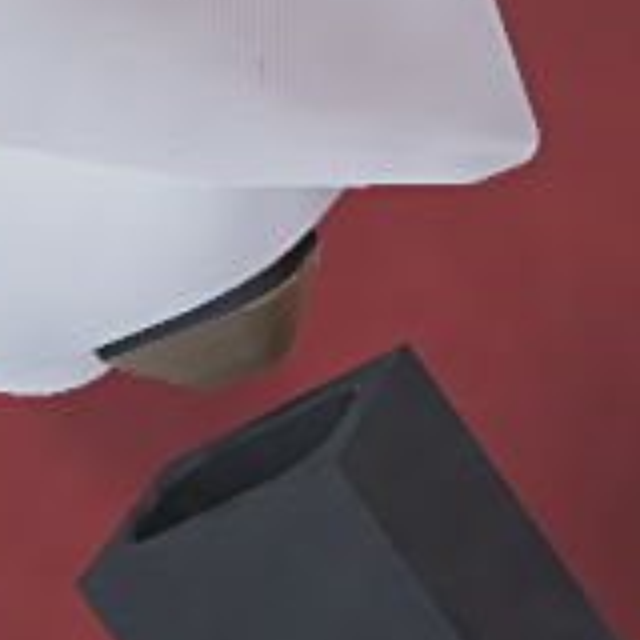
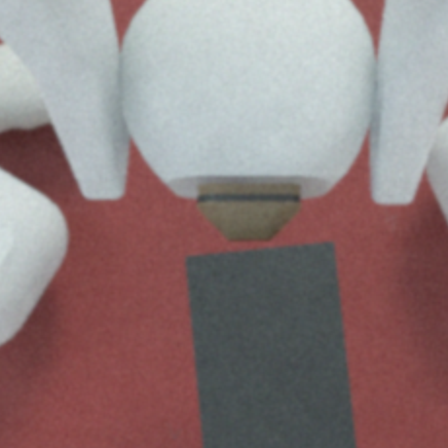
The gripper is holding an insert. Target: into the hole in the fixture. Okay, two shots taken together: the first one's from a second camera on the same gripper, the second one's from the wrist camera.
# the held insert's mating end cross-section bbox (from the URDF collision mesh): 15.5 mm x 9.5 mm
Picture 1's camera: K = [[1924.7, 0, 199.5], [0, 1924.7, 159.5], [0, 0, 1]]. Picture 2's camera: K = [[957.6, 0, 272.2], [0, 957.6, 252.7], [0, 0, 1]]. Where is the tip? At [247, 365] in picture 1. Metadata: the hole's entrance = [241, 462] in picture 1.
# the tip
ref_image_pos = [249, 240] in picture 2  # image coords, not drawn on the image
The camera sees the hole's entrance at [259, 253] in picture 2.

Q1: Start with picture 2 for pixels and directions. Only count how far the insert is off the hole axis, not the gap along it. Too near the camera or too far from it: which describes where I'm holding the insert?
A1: Too far from it.
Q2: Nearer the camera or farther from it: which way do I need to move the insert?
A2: Nearer the camera.
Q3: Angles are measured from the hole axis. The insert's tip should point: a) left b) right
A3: b
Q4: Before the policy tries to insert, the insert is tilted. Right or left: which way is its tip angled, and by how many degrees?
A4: Left, 6 degrees
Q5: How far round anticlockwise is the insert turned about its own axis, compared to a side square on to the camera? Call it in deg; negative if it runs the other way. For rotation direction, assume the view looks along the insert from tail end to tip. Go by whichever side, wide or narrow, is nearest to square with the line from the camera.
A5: -2
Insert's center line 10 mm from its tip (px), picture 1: [168, 232]
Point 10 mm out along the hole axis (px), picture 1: [144, 329]
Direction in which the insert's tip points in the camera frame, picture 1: [0.50, 0.85, 0.16]
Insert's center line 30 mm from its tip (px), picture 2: [249, 46]
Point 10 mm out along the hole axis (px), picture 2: [252, 184]
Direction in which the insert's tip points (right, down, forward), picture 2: [0.00, 1.00, -0.10]
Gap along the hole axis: 3 mm
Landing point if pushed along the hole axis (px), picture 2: [251, 259]
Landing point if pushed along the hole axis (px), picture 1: [273, 402]
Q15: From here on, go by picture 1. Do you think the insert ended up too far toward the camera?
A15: No
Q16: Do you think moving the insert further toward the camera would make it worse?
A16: No
